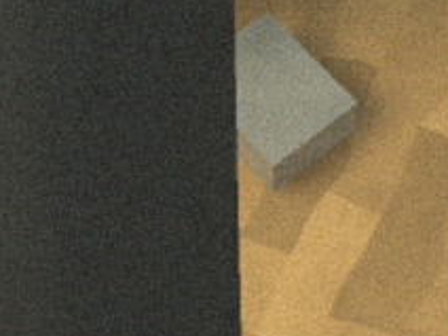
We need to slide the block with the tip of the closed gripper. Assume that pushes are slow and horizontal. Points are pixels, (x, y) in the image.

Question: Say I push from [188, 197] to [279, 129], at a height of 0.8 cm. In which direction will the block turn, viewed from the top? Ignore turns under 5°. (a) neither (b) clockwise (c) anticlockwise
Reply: c

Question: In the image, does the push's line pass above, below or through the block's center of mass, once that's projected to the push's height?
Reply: Below it

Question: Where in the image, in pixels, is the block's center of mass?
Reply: [270, 101]

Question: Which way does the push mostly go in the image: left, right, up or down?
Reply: right
